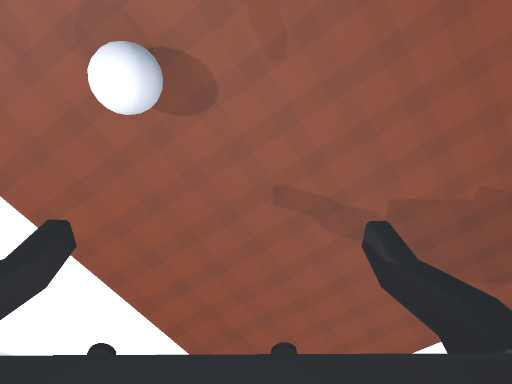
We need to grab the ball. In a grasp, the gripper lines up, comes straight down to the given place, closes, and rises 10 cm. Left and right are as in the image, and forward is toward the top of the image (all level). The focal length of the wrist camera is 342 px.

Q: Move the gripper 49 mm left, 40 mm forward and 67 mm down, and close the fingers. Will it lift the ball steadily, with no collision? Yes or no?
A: Yes

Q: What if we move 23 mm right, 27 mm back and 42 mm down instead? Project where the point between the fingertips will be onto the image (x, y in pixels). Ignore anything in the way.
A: (273, 230)

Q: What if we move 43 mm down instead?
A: (226, 181)

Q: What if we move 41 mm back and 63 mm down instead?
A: (231, 229)

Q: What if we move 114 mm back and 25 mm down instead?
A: (232, 368)

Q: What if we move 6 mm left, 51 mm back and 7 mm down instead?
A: (213, 319)

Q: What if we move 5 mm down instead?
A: (221, 227)

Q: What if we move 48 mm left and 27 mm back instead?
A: (102, 291)

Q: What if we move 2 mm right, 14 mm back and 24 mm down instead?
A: (230, 229)
